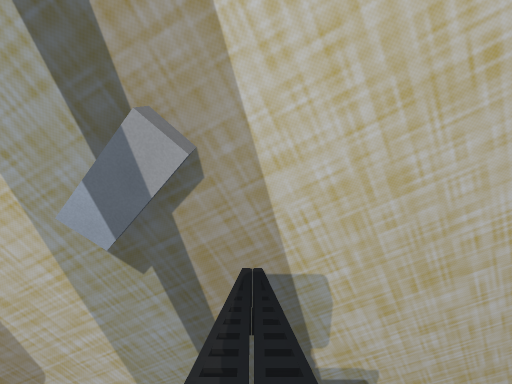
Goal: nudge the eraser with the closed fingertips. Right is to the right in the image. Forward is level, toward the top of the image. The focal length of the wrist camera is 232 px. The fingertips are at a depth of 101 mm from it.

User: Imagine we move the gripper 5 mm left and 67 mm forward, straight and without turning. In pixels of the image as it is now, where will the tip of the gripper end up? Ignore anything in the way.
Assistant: (235, 114)

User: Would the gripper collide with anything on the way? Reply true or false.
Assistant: false
